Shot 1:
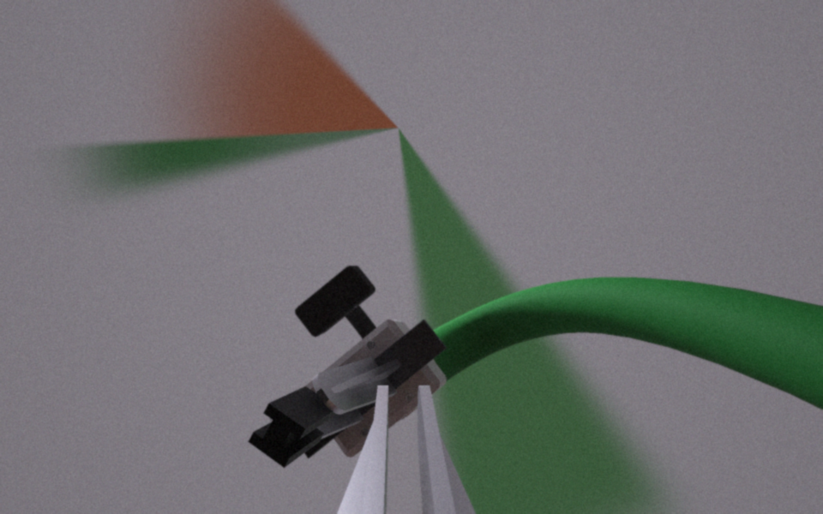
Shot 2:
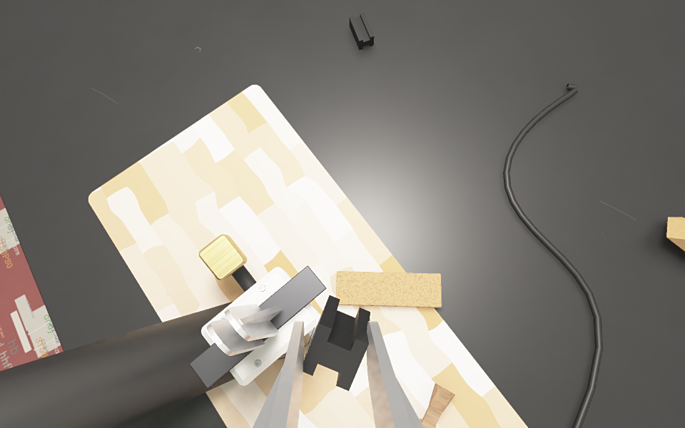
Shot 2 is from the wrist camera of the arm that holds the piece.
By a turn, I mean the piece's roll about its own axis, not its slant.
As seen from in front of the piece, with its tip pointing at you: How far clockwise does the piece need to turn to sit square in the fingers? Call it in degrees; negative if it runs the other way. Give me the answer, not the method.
21
